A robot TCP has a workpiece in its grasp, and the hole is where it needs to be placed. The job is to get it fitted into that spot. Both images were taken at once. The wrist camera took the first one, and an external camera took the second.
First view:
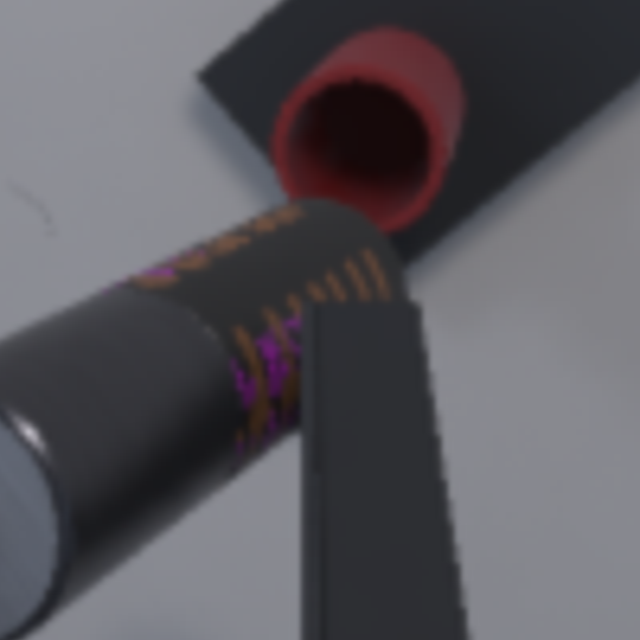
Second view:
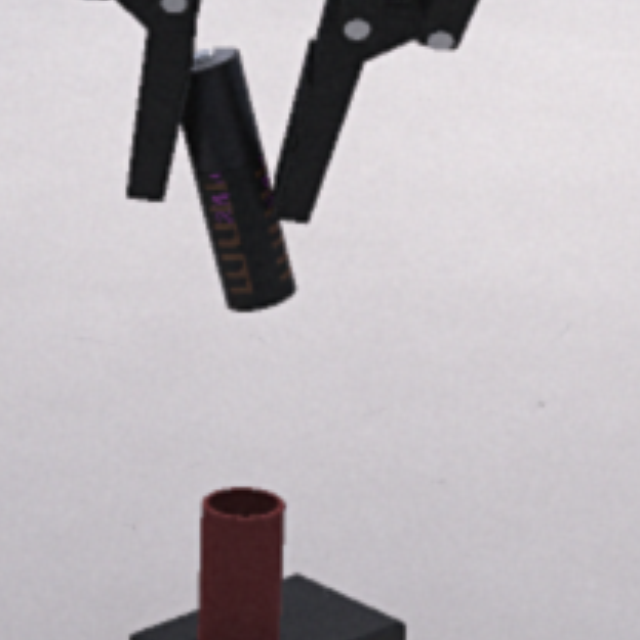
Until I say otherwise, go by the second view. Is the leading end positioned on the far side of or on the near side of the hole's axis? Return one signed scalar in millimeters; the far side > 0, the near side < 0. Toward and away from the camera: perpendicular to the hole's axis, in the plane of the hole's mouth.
-2.4
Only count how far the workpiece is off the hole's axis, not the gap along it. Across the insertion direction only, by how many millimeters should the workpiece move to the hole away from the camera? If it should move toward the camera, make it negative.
+2.4 mm
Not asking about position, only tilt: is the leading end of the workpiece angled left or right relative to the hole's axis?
right
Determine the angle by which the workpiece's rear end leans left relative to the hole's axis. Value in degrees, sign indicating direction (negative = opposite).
15
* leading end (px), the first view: [320, 290]
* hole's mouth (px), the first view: [358, 151]
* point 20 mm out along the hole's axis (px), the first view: [334, 191]
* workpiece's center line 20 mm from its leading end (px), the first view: [204, 362]
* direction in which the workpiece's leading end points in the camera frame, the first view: [0.40, -0.09, 0.91]
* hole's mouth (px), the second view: [243, 502]
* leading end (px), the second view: [261, 298]
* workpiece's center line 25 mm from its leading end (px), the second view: [232, 181]
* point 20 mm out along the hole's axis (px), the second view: [246, 412]
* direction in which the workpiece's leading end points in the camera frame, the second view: [0.28, 0.86, 0.43]
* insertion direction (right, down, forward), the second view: [0.02, 0.89, 0.46]
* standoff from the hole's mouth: 45.3 mm
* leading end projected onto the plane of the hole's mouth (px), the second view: [253, 507]
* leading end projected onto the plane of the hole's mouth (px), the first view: [379, 177]
